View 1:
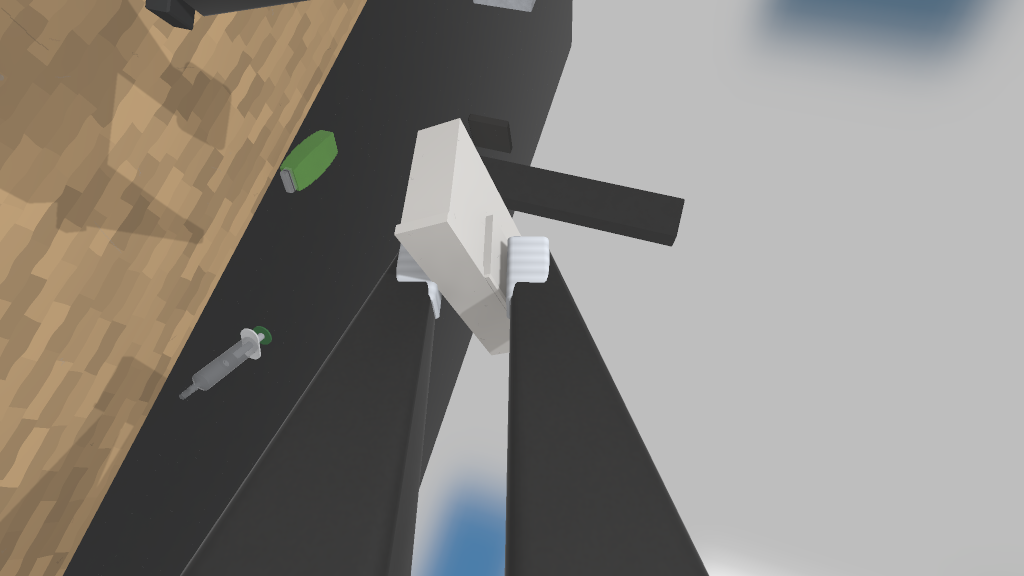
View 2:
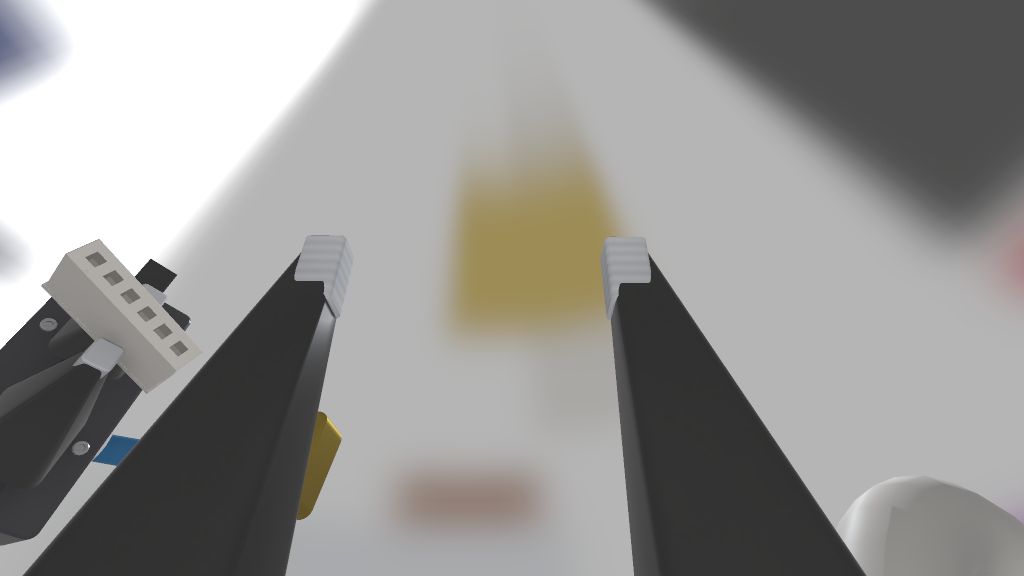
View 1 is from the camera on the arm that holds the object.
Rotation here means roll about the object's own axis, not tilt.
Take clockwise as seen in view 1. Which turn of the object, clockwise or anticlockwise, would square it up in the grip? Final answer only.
Clockwise

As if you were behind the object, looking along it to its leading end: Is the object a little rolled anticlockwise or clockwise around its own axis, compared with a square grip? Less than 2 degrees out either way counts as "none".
Anticlockwise

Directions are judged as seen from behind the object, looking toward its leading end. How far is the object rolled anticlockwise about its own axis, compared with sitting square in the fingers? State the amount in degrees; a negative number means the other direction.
20

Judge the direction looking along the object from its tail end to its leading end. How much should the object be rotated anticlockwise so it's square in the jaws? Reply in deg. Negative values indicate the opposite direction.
-20

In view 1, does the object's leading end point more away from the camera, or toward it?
Away
